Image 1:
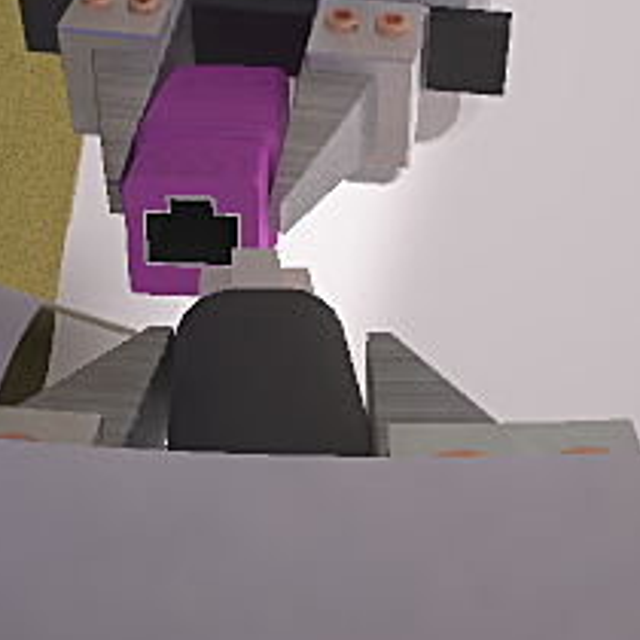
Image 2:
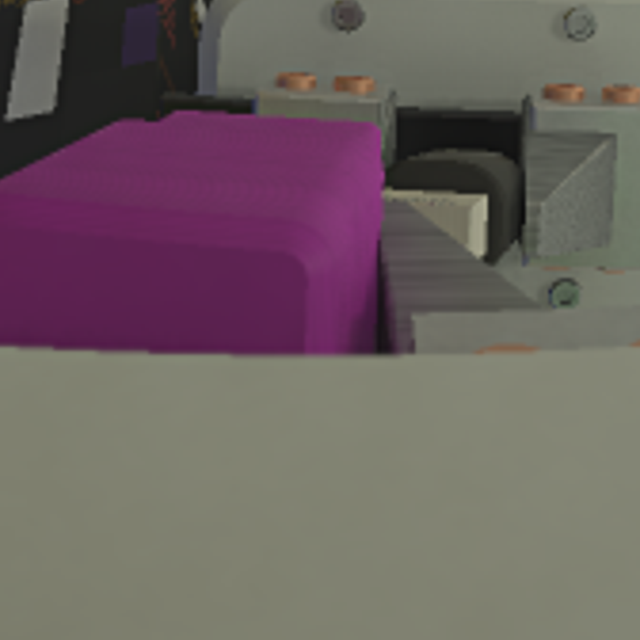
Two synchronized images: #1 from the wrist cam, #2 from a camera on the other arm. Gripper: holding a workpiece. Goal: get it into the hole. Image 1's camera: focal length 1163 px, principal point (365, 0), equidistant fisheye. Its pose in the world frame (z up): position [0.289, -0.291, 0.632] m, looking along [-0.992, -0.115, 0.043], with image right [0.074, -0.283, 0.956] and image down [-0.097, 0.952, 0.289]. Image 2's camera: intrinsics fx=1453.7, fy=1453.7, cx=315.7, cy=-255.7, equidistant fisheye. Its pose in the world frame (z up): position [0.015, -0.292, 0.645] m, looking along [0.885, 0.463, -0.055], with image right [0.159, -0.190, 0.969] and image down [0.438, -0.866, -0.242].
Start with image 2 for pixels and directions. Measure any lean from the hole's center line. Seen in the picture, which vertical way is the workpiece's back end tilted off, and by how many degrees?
Down, 6°
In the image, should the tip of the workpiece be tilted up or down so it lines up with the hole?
down
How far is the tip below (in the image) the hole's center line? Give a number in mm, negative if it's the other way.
7.3
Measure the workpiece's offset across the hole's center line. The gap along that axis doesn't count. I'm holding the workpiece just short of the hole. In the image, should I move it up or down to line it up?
up
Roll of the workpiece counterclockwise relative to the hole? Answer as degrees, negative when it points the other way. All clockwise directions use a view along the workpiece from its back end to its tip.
0
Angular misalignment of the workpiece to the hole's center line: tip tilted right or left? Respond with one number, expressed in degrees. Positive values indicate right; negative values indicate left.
-6
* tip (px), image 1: (255, 295)
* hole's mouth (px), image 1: (192, 239)
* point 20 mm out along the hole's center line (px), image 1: (170, 310)
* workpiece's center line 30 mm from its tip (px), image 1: (266, 424)
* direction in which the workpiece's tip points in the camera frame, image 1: [-0.12, -0.12, 0.98]
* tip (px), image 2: (413, 234)
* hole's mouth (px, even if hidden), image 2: (269, 218)
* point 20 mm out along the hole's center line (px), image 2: (301, 177)
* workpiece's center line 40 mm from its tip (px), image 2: (463, 203)
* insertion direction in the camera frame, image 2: [-0.12, -0.12, -0.99]
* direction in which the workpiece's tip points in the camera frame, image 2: [-0.22, -0.23, -0.95]
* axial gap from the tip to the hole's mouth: 28.1 mm
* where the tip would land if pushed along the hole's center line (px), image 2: (394, 305)
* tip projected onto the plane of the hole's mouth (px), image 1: (271, 194)
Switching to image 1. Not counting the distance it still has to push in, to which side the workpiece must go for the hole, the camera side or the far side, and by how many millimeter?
To the far side, 9.1 mm.
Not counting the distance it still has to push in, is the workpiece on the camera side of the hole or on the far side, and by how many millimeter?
On the camera side, 9.1 mm.
